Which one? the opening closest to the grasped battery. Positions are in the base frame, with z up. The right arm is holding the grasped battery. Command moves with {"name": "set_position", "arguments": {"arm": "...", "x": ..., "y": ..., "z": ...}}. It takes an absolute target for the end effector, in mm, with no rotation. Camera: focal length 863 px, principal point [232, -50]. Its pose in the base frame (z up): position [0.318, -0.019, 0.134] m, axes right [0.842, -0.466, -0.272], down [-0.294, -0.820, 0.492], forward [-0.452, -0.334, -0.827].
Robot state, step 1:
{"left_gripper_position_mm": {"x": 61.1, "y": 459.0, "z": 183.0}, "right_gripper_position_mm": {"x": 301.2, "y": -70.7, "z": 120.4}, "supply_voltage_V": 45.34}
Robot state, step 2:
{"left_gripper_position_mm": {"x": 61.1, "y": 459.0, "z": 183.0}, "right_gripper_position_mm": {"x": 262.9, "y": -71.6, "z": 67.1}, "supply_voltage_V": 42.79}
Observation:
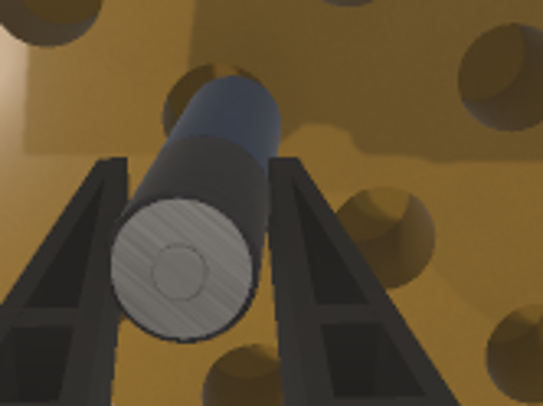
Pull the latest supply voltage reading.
42.79 V

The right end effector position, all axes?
{"x": 262.9, "y": -71.6, "z": 67.1}

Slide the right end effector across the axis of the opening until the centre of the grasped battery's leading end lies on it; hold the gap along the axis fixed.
{"name": "set_position", "arguments": {"arm": "right", "x": 261.2, "y": -70.2, "z": 67.6}}
